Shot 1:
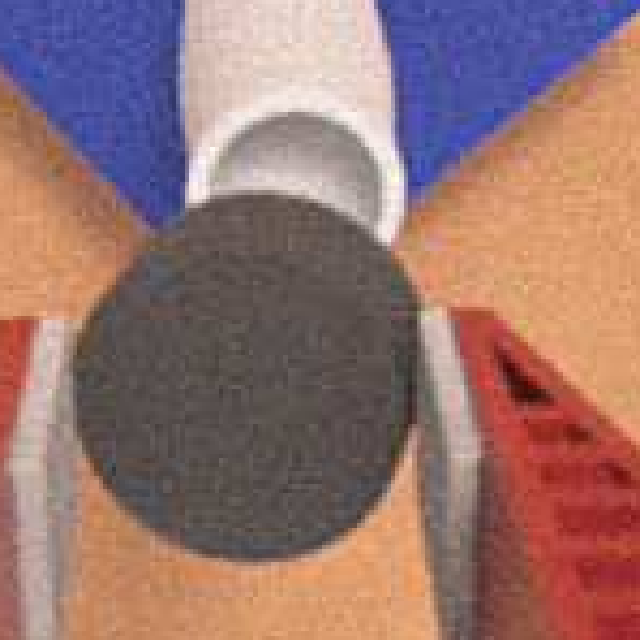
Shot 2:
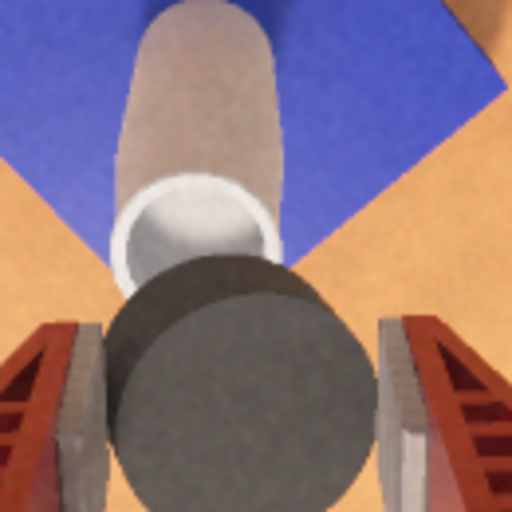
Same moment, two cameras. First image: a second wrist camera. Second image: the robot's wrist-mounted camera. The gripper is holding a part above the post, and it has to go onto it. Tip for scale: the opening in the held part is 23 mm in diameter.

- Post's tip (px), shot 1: (295, 198)
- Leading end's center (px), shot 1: (271, 345)
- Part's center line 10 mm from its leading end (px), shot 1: (243, 393)
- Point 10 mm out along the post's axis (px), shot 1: (299, 231)
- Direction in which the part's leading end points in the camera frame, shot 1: [0.21, -0.43, 0.88]
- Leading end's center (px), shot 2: (219, 374)
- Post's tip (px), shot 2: (195, 254)
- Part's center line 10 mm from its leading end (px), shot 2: (243, 411)
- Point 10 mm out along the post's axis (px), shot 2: (194, 281)
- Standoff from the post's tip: 38.5 mm
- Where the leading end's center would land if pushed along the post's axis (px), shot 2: (220, 254)
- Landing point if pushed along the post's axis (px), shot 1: (264, 198)
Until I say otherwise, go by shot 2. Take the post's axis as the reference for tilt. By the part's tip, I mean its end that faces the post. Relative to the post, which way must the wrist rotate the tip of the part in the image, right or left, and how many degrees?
Right, 14 degrees
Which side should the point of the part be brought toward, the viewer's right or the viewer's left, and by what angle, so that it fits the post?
The viewer's right, 14°
